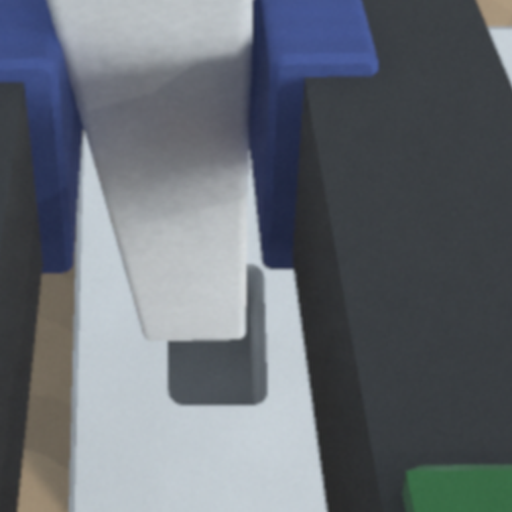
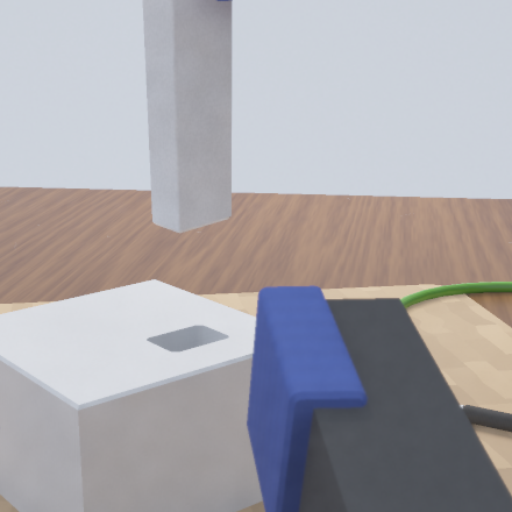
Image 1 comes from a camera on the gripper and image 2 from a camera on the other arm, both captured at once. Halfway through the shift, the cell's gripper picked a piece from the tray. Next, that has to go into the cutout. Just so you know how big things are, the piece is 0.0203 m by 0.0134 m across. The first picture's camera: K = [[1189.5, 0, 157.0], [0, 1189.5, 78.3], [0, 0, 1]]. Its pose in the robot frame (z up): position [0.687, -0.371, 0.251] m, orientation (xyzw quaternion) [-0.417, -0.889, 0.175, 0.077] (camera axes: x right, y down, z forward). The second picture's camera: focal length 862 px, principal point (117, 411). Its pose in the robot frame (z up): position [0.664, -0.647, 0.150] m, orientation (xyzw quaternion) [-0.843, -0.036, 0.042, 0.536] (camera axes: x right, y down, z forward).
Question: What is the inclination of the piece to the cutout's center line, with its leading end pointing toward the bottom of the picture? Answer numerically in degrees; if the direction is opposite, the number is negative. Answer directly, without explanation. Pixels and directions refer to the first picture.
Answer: 4
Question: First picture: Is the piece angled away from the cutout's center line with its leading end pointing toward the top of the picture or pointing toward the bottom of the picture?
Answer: down
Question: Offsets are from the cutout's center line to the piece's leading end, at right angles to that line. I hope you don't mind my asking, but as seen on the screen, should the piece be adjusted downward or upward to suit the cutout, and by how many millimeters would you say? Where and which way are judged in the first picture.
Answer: Downward, 2 mm
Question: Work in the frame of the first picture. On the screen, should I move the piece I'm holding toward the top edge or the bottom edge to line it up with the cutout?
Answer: bottom
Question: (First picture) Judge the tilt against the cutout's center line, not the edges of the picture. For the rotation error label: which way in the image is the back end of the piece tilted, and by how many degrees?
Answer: Left, 3°
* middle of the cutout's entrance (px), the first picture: (216, 332)
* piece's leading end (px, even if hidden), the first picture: (192, 267)
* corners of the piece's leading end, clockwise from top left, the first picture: (150, 205), (231, 202), (236, 332), (151, 335)
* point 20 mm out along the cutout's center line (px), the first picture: (221, 309)
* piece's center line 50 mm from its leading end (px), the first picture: (175, 114)
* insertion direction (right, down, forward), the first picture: [0.01, 0.37, 0.93]
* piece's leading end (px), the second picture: (192, 221)
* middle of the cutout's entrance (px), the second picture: (187, 338)
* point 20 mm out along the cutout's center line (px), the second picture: (187, 277)
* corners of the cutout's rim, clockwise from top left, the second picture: (143, 339), (200, 323), (232, 337), (174, 353)
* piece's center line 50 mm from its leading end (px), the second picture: (188, 39)
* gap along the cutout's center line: 38 mm
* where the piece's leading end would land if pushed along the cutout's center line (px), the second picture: (191, 343)
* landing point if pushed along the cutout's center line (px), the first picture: (188, 320)
